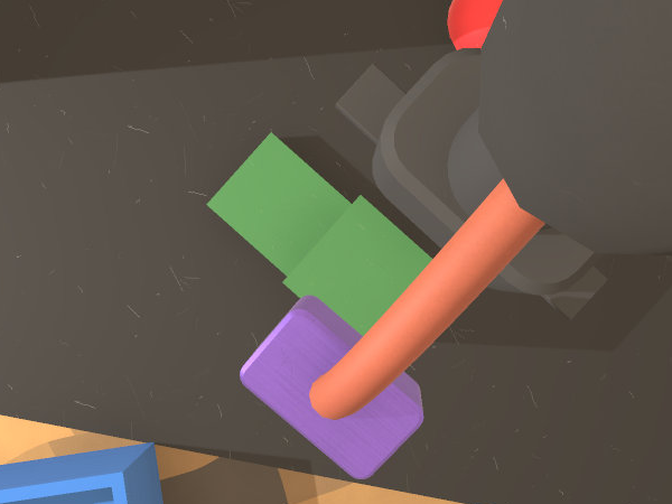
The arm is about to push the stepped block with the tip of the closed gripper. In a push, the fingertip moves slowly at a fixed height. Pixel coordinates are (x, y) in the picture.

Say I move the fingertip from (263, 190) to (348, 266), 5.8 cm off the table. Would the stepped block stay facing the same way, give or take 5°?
Yes.
